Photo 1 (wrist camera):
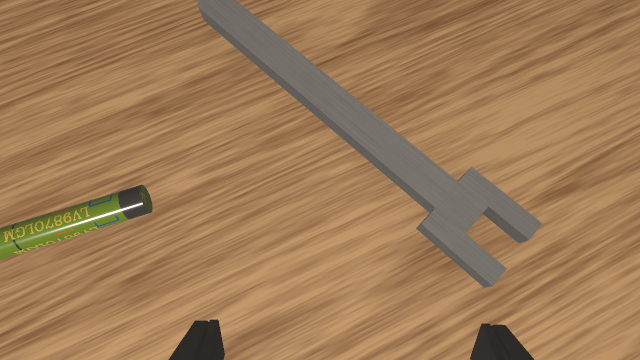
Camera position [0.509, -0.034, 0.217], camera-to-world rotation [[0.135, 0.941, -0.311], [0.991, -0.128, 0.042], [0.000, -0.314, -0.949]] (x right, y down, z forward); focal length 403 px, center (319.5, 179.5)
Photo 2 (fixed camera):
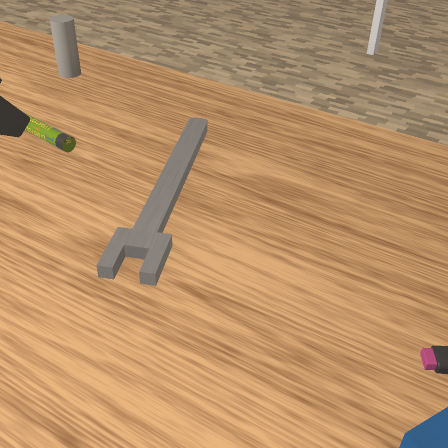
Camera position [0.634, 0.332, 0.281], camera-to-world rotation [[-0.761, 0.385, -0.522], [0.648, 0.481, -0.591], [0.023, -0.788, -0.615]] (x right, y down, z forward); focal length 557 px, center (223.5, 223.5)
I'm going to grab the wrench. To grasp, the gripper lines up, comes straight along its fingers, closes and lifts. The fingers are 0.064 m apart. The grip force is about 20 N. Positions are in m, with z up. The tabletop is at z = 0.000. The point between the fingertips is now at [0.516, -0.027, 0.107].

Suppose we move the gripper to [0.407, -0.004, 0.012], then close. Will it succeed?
No
